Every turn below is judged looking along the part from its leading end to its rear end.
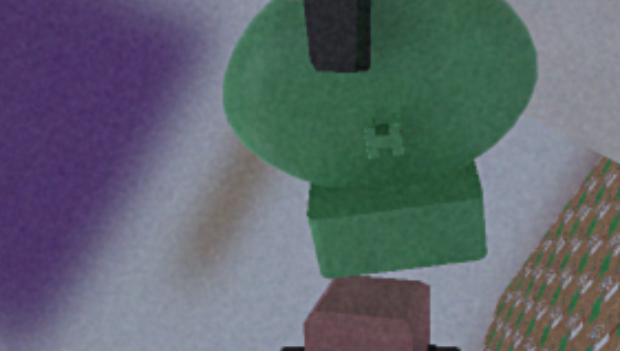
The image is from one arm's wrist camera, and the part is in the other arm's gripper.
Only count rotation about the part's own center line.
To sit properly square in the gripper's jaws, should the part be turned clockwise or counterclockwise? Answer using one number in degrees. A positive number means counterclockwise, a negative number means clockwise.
18.8
